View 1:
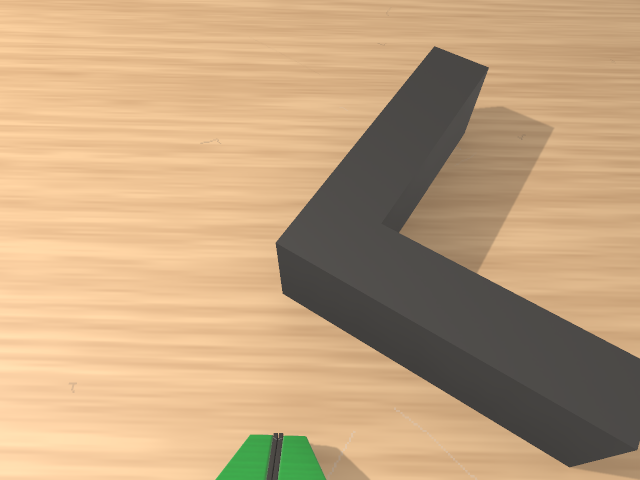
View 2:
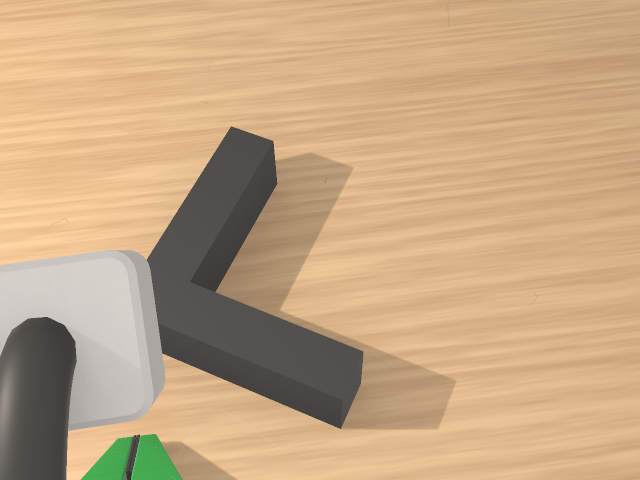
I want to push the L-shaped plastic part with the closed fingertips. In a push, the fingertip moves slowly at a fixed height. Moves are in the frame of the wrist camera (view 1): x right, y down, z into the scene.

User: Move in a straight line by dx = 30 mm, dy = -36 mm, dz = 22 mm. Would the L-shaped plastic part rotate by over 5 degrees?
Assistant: No
